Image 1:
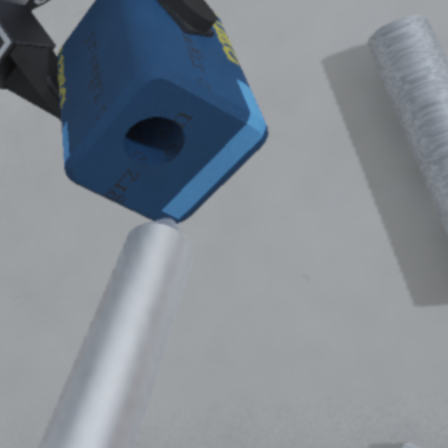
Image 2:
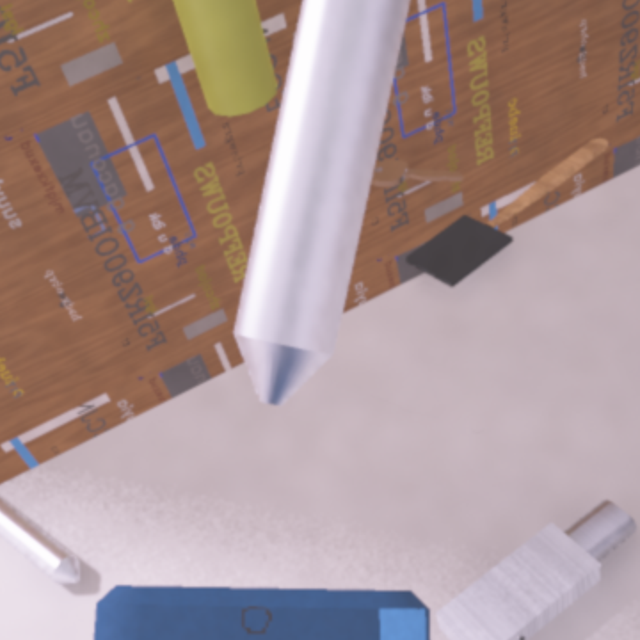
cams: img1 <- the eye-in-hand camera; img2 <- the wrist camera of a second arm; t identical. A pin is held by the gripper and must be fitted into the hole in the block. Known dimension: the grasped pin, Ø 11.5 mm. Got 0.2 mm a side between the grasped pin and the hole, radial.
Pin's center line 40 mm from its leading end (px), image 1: (100, 410)

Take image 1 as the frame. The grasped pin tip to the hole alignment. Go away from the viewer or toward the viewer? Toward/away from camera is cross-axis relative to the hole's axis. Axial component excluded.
Toward

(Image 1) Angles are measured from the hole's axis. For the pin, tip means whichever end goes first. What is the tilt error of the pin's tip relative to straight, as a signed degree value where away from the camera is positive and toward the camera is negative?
+7°

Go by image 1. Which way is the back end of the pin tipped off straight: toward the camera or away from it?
The back end is tipped toward the camera.

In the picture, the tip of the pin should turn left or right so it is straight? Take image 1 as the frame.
left
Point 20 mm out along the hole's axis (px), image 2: (251, 402)
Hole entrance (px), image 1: (154, 141)
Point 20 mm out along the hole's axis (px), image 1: (169, 211)
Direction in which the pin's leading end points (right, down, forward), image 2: [-0.21, 0.98, 0.07]

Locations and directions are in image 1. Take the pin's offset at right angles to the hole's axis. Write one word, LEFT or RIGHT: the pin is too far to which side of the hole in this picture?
LEFT

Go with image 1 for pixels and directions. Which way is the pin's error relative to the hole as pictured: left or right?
Left
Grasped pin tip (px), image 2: (270, 403)
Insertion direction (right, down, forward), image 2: [-0.02, 0.97, -0.26]
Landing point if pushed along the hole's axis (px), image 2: (266, 588)
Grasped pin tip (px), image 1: (168, 223)
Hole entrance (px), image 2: (245, 588)
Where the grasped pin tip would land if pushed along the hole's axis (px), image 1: (152, 152)
